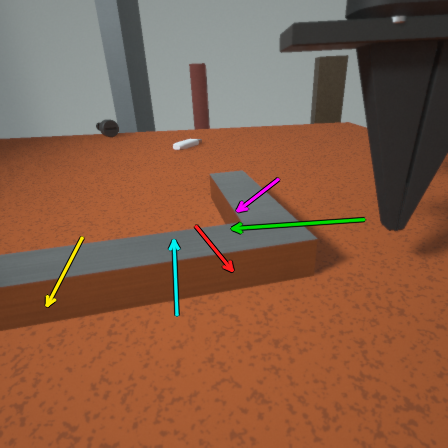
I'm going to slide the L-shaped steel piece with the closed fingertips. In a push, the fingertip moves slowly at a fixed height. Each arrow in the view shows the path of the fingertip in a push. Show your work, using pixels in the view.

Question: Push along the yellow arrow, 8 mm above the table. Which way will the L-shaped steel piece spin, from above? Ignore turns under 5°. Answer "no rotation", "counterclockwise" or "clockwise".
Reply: Center of mass: [201, 235]
Path: [82, 237] to [47, 305]
Looking along the push, its line passes 64 mm right of the center of mass.
Pushing on the right turns it counterclockwise.
Answer: counterclockwise
